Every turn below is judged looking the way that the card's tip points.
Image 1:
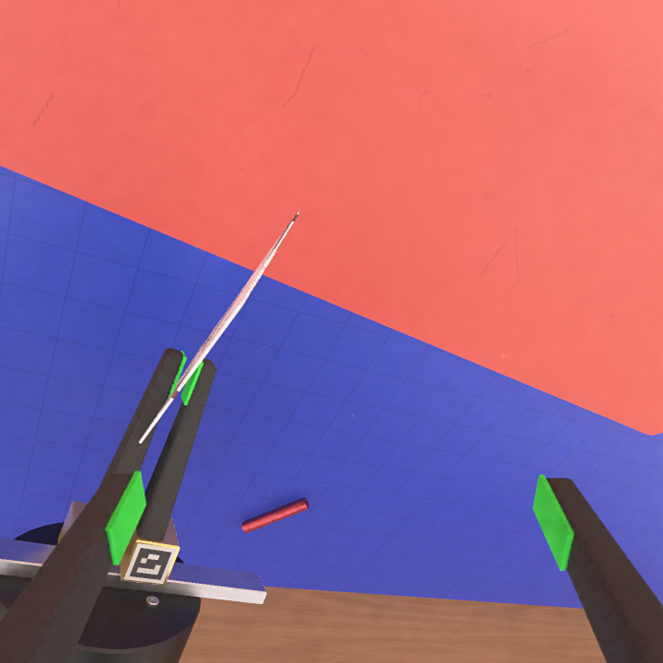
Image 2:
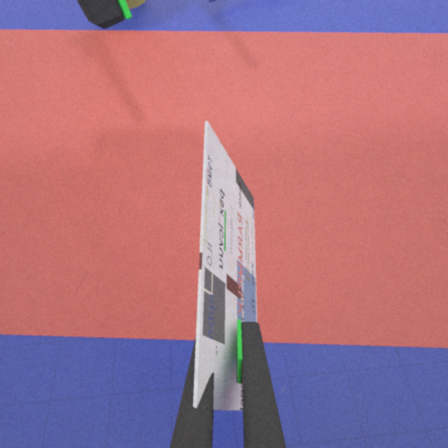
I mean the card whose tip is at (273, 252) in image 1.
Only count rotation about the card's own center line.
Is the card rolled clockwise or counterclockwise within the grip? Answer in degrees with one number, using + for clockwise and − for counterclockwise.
-20

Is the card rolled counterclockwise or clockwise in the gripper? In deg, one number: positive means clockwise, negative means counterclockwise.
-20

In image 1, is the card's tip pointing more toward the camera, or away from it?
Toward
